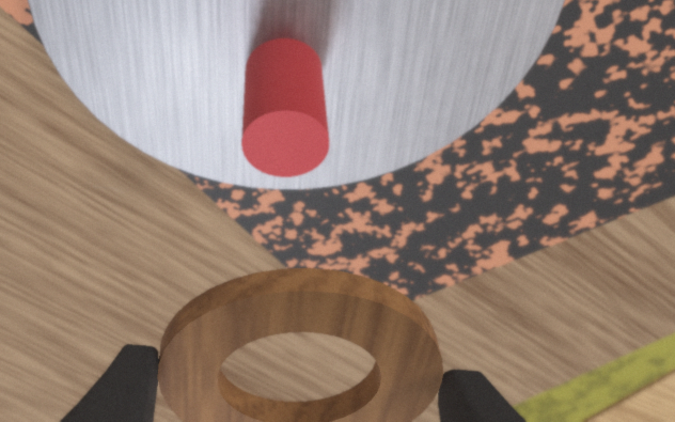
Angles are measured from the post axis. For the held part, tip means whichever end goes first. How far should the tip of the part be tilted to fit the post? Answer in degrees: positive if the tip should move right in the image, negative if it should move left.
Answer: +3°
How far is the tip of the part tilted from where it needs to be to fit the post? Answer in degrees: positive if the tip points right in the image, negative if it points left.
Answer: -3°
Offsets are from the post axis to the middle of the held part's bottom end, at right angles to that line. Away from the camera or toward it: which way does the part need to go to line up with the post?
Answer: away
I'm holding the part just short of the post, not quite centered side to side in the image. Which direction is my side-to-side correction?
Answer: Leftward.
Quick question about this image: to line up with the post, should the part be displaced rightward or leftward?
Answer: It should be displaced leftward.
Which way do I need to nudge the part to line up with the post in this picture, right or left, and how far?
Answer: Left, 1 mm
